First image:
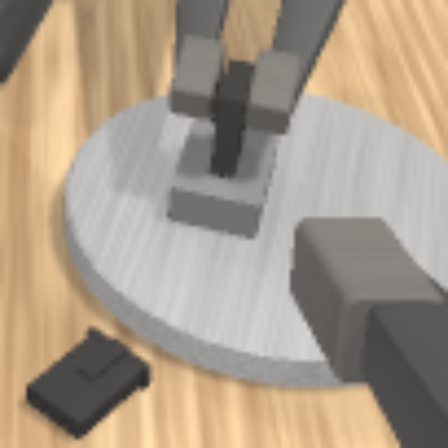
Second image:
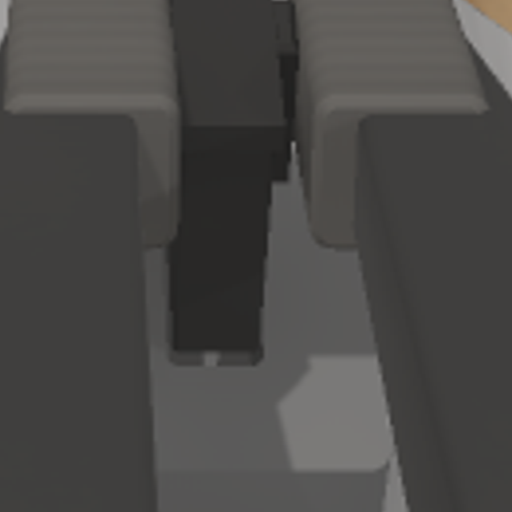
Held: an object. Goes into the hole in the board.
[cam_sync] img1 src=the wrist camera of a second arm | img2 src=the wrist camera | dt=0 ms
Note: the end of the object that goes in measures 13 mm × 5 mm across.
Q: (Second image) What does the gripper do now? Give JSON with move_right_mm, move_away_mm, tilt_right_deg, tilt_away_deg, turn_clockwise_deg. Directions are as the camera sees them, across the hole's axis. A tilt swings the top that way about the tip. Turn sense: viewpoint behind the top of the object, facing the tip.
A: {"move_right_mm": 0.0, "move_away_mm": 0.0, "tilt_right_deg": 0, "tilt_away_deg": 0, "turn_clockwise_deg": 0}
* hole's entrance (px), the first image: (226,158)
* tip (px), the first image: (226,156)
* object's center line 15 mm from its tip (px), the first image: (234,100)
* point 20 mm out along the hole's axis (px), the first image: (236,82)
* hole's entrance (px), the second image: (210,268)
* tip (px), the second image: (210,261)
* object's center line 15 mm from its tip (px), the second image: (220,87)
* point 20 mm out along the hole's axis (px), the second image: (223,31)
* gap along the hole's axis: 0.6 mm
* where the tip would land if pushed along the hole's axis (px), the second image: (210,268)
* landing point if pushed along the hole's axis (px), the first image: (226,158)
